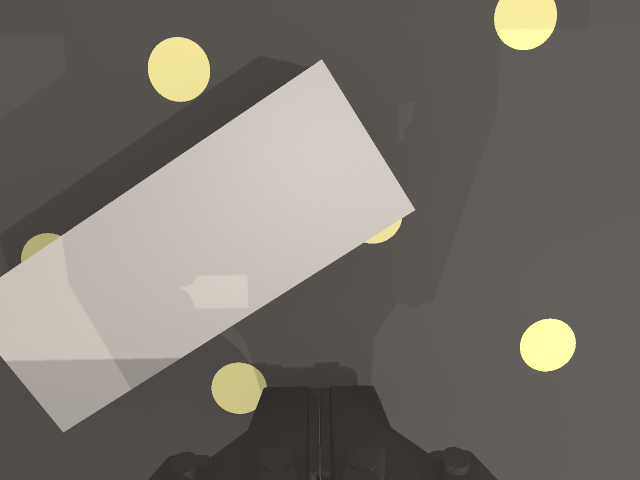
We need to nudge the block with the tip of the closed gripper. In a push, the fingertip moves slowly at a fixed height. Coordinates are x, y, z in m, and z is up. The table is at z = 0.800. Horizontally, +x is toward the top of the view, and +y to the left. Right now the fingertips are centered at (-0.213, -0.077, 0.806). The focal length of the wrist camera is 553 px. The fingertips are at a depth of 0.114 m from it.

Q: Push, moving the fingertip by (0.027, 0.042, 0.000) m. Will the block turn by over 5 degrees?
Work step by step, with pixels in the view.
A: The push goes from (319, 416) to (104, 293).
In the view, it goes mostly left.
The center of mass is at (194, 247). Projected to the push's height, it's at (197, 244).
The push's line passes below the center of mass.
Pushing left, below the center of mass, turns it clockwise.
Answer: Yes.
